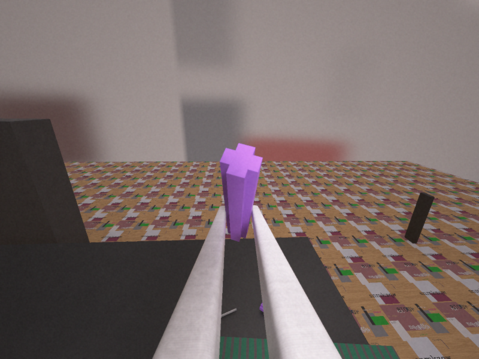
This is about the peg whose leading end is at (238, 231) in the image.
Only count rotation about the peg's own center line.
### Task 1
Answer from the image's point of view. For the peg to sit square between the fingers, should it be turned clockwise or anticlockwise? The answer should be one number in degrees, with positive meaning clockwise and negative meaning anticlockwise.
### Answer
-18.6
